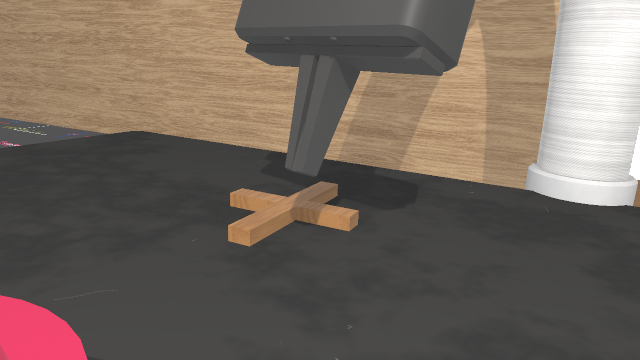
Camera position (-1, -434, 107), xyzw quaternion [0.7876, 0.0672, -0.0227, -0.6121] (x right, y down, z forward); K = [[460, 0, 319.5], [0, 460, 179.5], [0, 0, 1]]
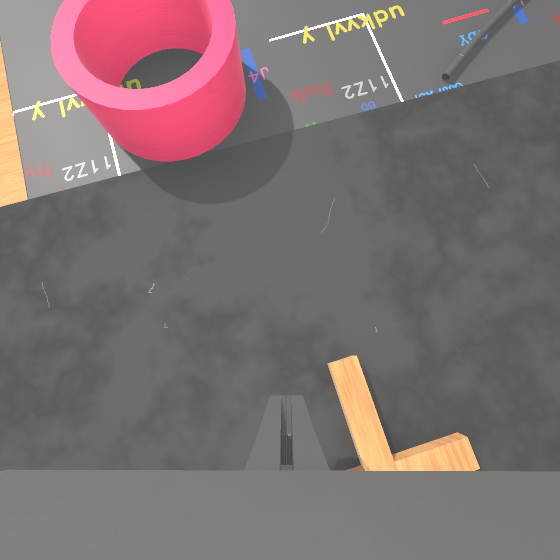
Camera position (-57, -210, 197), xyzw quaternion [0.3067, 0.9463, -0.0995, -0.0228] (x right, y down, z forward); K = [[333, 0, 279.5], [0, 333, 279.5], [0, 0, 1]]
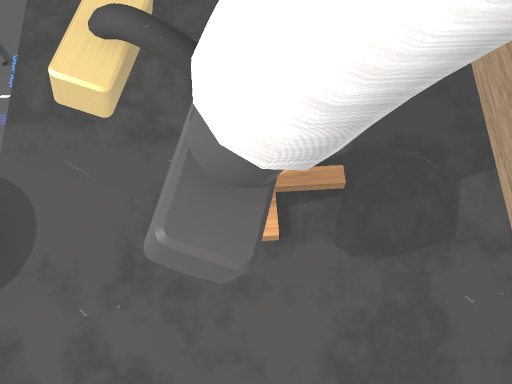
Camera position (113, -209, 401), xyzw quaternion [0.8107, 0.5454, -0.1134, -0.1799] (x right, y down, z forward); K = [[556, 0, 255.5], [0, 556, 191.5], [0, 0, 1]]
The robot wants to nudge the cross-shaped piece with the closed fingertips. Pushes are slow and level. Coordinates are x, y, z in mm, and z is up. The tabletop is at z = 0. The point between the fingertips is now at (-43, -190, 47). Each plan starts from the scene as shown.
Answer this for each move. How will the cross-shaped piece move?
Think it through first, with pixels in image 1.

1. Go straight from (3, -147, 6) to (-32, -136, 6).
Center of mass: (291, 208)
Path: (378, 224) to (327, 214)
The line of the push goes through the center of mass.
That leaves almost no lever to turn it.
Answer: It slides along with almost no turn.

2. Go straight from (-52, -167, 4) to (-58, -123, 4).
Center of mass: (291, 208)
Path: (288, 229) to (294, 207)
Looking along the push, its line passes 2 mm right of the center of mass.
That leaves almost no lever to turn it.
Answer: It slides along with almost no turn.

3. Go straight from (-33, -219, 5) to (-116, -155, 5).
Center of mass: (291, 208)
Path: (306, 265) to (199, 213)
Looking along the push, its line passes 57 mm left of the center of mass.
Pushing on the left turns it clockwise.
Answer: It slides, and turns clockwise by about 45° (seen from above).

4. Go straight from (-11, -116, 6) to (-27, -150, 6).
Center of mass: (291, 208)
Path: (359, 207) to (331, 221)
Looking along the push, its line passes 38 mm left of the center of mass.
Pushing on the left turns it clockwise.
Answer: It slides, and turns clockwise by about 20° (seen from above).

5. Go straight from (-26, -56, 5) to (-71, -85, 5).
Center of mass: (291, 208)
Path: (345, 186) to (285, 191)
Looking along the push, its line passes 42 mm right of the center of mass.
Pushing on the right turns it counterclockwise.
Answer: It slides, and turns counterclockwise by about 20° (seen from above).

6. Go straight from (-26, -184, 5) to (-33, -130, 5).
Center of mass: (291, 208)
Path: (326, 242) to (327, 212)
Looking along the push, its line passes 25 mm right of the center of mass.
Pushing on the right turns it counterclockwise.
Answer: It slides, and turns counterclockwise by about 20° (seen from above).
